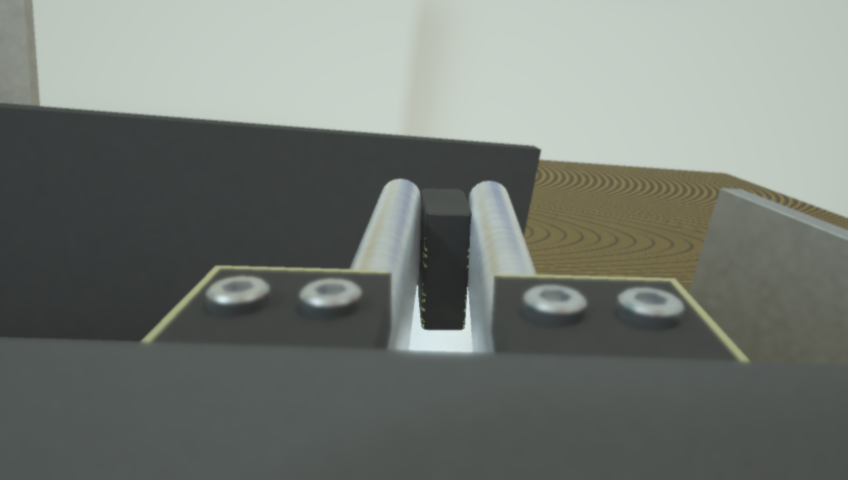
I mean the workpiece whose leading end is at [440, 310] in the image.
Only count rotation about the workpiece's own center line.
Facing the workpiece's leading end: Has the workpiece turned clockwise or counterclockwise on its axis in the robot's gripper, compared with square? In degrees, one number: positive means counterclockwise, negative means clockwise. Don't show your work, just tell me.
-5.0
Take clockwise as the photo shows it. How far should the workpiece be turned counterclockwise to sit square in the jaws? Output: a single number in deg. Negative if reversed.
-5.0
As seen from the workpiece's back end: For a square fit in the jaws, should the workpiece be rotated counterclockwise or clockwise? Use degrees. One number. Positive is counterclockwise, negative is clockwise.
-5.0
